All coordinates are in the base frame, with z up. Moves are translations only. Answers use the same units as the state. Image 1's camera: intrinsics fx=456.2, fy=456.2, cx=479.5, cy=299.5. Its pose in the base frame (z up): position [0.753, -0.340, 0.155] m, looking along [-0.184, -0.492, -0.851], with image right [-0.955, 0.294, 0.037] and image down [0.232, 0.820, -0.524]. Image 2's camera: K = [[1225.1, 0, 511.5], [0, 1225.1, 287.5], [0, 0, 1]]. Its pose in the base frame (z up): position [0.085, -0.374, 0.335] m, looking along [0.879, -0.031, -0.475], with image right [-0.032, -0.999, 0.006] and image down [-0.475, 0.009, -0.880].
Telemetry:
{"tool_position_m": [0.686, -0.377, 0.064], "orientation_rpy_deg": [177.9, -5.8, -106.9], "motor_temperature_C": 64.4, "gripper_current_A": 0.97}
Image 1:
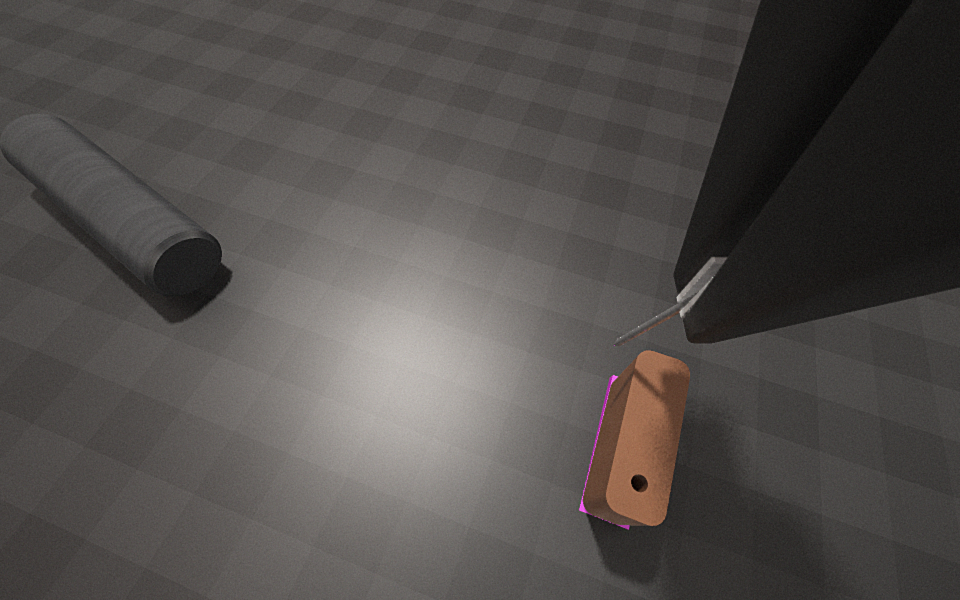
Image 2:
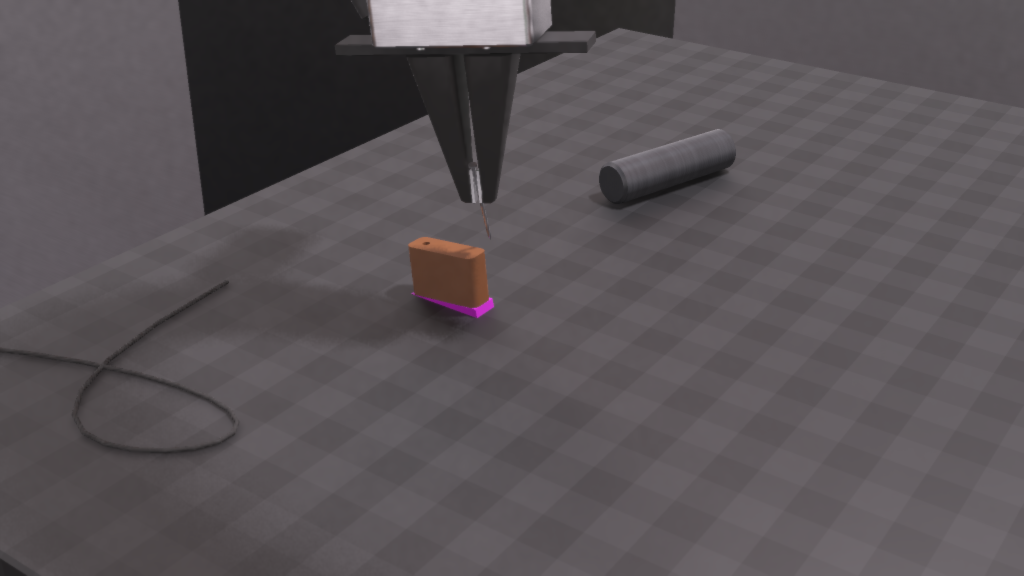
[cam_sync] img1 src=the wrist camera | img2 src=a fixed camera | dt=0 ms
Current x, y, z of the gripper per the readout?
[0.686, -0.377, 0.064]

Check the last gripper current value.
0.97 A
